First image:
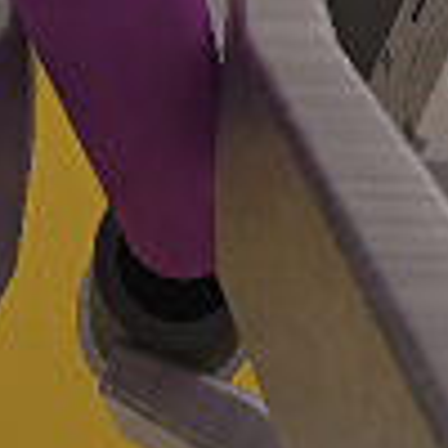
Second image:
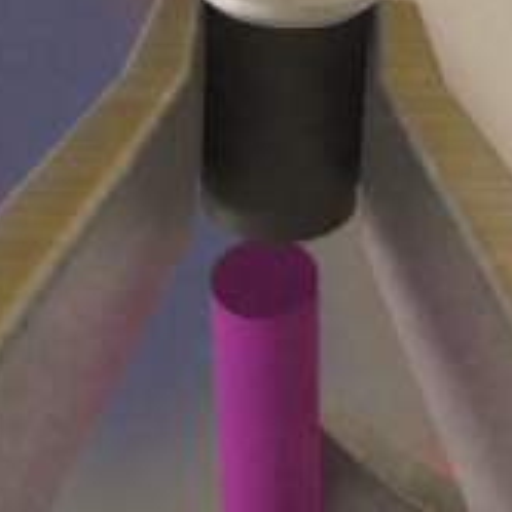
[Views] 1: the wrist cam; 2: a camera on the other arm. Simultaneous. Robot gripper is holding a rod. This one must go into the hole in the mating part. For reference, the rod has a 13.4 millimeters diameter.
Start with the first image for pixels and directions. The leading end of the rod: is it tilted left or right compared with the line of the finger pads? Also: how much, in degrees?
Right, 8°
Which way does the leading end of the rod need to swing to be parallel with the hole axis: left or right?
Left
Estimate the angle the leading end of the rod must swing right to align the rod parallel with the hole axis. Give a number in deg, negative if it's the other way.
-9
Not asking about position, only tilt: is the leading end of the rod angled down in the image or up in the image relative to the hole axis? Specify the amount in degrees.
0°
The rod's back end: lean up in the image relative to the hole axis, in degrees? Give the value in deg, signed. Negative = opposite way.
0
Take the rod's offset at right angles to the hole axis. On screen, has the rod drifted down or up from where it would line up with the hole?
Up
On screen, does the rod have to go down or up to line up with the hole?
Down
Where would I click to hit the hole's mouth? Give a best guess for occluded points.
[181, 253]
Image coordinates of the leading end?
[186, 210]
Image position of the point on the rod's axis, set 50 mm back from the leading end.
[127, 38]
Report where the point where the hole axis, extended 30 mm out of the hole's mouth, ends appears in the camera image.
[202, 174]
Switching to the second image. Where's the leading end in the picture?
[264, 276]
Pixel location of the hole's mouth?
[279, 195]
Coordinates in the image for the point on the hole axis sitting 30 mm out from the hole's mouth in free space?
[268, 408]
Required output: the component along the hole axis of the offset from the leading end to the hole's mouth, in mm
11.7 mm
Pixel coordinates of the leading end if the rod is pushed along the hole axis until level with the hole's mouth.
[268, 191]
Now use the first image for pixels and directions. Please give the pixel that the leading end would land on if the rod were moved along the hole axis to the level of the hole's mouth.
[179, 239]
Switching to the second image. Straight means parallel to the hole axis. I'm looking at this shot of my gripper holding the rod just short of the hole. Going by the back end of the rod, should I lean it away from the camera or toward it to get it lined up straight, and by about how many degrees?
Toward the camera, 9°
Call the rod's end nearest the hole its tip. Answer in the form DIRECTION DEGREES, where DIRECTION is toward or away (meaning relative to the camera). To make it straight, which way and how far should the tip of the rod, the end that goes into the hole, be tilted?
away 9
